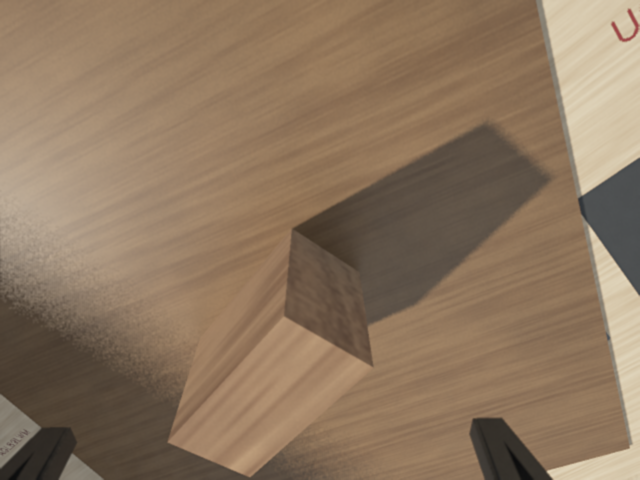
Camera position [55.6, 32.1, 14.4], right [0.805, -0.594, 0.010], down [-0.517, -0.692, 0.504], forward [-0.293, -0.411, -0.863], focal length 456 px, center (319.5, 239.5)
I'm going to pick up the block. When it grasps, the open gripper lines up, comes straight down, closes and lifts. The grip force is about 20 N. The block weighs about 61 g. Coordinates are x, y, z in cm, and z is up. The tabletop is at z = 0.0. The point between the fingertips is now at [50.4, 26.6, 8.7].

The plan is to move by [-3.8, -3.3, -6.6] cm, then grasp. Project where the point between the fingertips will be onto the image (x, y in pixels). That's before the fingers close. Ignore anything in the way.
[264, 362]

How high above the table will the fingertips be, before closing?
2.1 cm

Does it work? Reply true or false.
true

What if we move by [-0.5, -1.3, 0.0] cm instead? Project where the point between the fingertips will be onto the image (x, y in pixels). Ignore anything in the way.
[294, 474]

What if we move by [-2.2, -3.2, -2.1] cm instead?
[290, 455]

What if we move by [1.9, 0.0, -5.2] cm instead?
[340, 240]

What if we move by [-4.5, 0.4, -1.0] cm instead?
[113, 459]

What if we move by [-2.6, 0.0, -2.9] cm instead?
[203, 374]
